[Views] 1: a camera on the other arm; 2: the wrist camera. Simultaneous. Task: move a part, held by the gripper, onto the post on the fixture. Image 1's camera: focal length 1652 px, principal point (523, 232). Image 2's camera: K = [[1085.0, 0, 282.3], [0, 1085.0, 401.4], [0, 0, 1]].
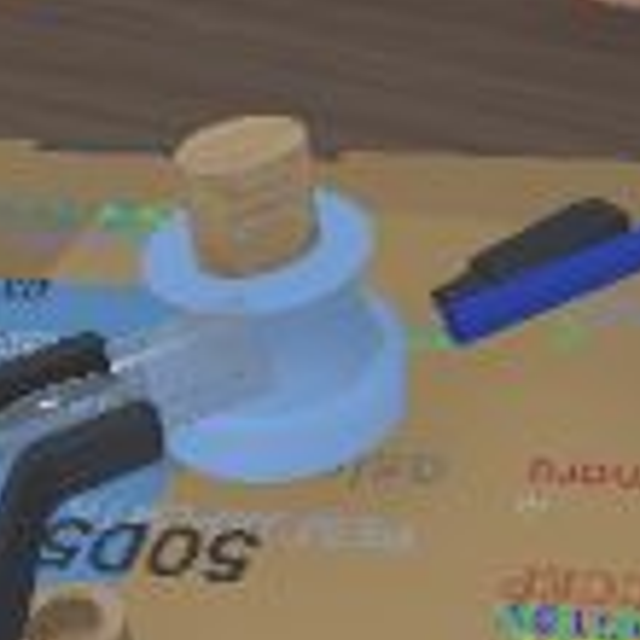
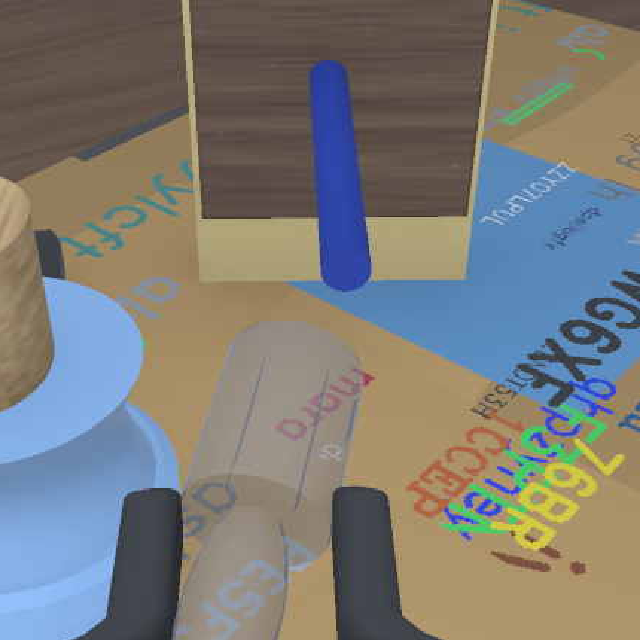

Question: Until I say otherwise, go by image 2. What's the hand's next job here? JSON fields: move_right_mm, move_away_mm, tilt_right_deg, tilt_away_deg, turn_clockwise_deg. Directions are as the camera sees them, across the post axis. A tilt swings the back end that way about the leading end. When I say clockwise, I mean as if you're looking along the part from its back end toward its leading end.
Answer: {"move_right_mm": 7.6, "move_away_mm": 6.9, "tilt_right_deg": 12, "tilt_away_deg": -8, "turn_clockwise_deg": 0}
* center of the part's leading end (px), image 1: (260, 340)
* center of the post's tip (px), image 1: (453, 326)
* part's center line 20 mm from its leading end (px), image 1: (144, 385)
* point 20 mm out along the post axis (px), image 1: (350, 369)
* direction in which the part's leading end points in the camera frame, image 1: [0.92, -0.35, 0.18]
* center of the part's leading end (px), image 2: (295, 369)
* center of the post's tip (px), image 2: (346, 270)
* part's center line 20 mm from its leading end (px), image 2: (260, 499)
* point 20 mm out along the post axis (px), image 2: (353, 351)
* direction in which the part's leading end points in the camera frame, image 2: [0.20, -0.74, 0.65]
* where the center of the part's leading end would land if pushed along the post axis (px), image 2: (292, 233)
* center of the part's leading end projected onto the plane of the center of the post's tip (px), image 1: (427, 274)
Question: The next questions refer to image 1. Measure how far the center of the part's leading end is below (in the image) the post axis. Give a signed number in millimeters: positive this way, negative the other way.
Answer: -10.0
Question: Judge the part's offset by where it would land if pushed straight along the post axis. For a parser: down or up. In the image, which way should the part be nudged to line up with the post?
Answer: down
